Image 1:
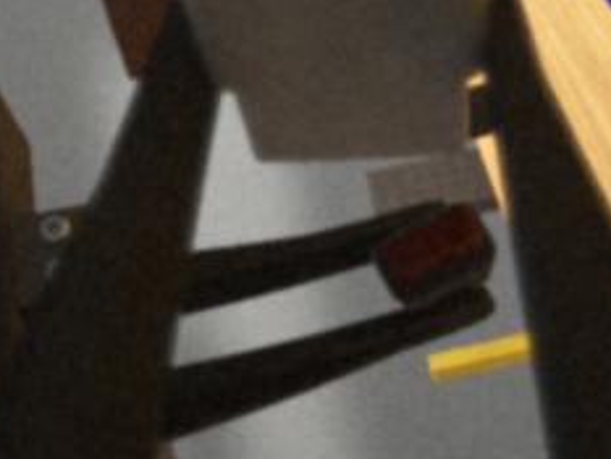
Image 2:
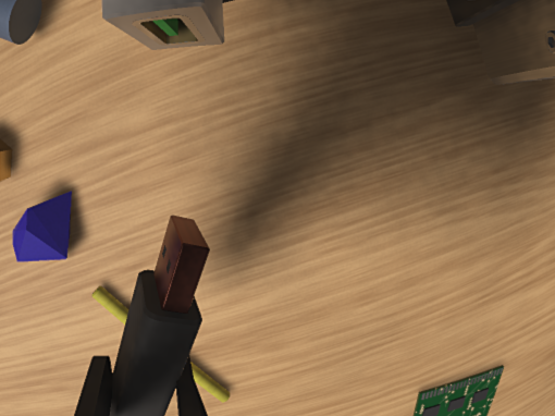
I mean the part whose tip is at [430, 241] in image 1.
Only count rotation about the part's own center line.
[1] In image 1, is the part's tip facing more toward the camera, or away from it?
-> Toward
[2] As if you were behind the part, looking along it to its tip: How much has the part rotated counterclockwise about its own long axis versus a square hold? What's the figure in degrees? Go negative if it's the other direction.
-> -6
